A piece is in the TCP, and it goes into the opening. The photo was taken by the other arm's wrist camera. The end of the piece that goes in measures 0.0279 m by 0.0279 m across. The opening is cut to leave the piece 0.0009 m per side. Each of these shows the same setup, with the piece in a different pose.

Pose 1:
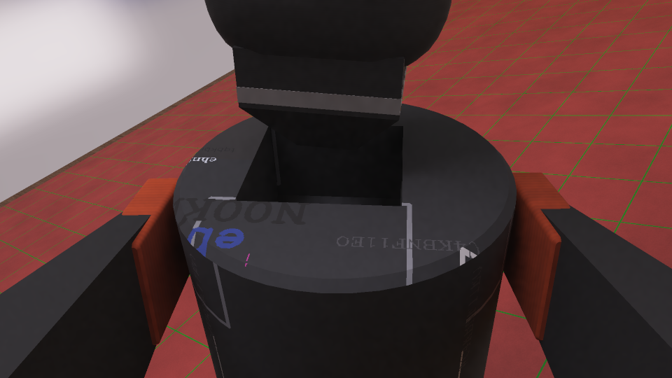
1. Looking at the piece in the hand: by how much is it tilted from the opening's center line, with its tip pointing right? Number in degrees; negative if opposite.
-2.4

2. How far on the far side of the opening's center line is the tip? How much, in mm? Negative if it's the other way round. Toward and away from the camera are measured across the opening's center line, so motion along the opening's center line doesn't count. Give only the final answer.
5.9

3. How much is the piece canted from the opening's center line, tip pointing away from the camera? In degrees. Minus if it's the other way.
1.2
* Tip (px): [331, 133]
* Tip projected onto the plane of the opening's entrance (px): [331, 144]

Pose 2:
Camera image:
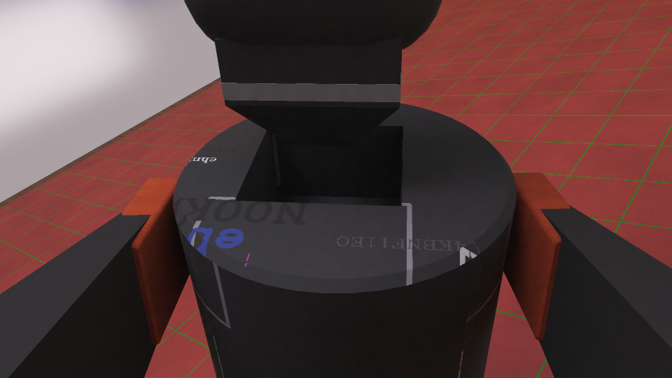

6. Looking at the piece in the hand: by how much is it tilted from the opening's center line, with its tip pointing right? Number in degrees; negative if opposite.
0.0

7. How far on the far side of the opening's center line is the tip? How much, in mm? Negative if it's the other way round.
0.0

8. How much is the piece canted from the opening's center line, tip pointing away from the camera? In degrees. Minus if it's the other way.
0.0
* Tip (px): [325, 130]
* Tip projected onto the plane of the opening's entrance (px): [327, 159]

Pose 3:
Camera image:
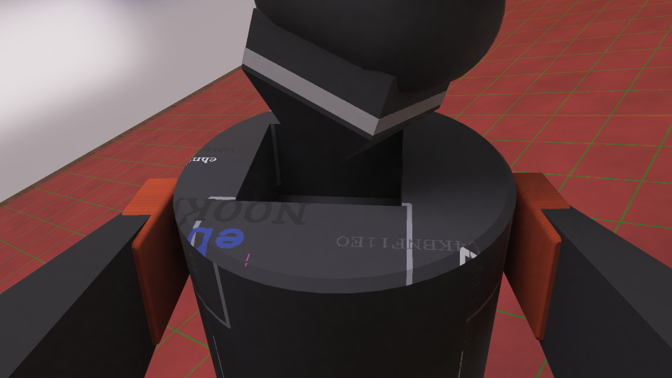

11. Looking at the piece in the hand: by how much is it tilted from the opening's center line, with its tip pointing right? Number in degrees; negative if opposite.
-18.3

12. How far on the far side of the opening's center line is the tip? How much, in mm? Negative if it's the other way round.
1.9

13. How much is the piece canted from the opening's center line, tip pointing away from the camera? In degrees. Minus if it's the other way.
-1.8
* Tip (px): [329, 142]
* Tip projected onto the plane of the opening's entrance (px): [330, 154]

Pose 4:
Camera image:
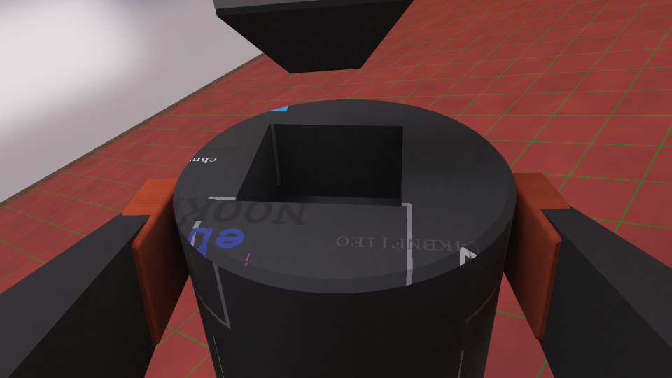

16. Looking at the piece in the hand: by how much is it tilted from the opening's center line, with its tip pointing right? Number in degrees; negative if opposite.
2.6

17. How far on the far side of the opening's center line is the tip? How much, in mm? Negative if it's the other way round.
-2.1

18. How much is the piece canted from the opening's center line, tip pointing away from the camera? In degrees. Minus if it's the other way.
-4.9
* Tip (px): [326, 61]
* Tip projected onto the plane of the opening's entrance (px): [331, 164]
